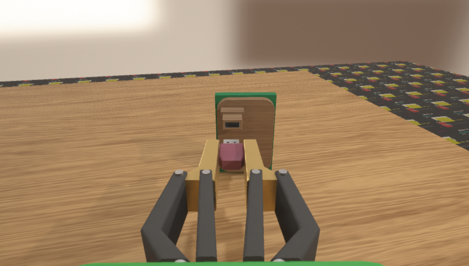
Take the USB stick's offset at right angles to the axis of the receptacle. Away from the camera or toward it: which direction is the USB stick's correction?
Toward the camera.
